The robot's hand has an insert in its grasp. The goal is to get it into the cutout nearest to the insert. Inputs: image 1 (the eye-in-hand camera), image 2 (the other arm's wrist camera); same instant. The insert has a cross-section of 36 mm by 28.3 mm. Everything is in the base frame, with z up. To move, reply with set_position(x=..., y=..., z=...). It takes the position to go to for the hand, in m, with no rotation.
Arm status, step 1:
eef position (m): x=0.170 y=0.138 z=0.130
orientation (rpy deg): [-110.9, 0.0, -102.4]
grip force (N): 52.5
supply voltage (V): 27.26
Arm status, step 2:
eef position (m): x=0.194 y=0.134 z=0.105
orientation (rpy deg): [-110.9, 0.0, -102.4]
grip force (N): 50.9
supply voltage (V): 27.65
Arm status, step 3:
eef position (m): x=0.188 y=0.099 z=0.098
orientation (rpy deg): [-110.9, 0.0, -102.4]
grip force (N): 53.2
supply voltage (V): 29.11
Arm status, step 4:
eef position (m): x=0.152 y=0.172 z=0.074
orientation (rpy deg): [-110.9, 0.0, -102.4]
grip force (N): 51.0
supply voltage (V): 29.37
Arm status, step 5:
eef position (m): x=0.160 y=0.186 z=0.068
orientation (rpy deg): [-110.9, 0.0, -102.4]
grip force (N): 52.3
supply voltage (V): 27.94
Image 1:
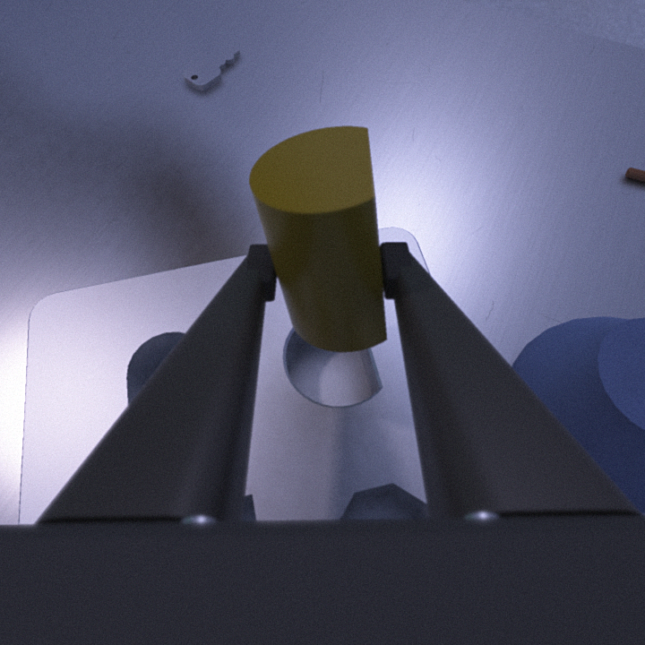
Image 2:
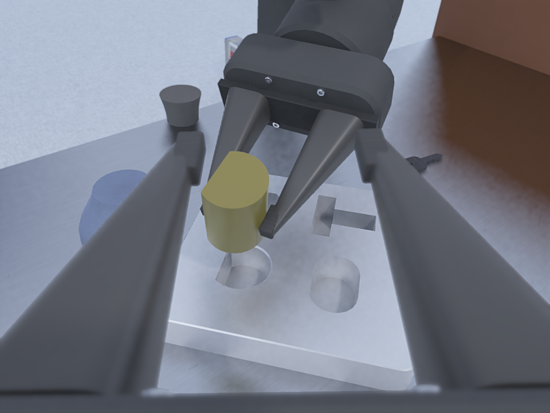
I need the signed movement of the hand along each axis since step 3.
x=-0.028 y=0.087 z=-0.030
